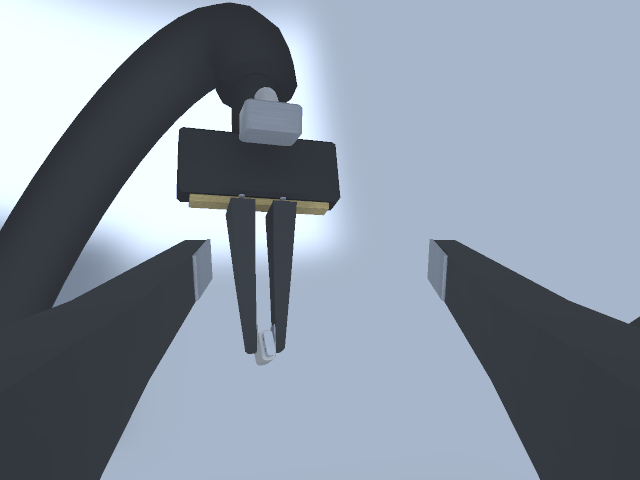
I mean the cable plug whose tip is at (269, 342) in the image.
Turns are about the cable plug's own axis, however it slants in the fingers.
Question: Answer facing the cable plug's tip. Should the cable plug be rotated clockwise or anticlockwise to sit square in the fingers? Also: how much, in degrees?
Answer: Clockwise, 9 degrees
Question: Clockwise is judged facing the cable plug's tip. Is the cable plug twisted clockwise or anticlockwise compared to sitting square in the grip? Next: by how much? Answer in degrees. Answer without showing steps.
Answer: Anticlockwise, 9 degrees
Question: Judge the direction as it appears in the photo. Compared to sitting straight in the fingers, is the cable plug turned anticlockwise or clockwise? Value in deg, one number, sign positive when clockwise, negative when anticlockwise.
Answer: -9
